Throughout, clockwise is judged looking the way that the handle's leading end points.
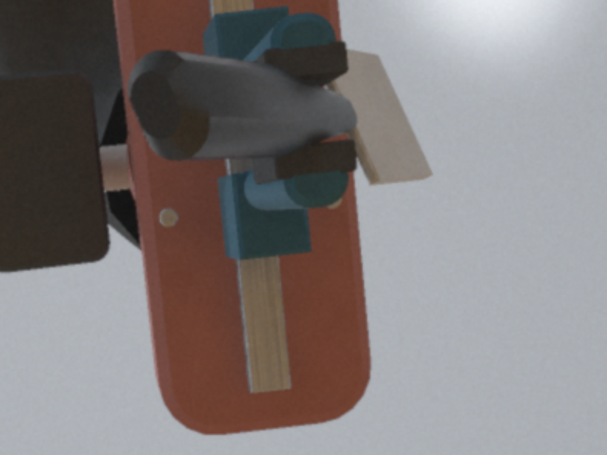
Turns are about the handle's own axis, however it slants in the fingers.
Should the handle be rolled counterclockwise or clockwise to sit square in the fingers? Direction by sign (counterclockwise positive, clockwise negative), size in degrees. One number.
20

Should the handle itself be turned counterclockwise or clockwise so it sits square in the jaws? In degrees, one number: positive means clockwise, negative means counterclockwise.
-20
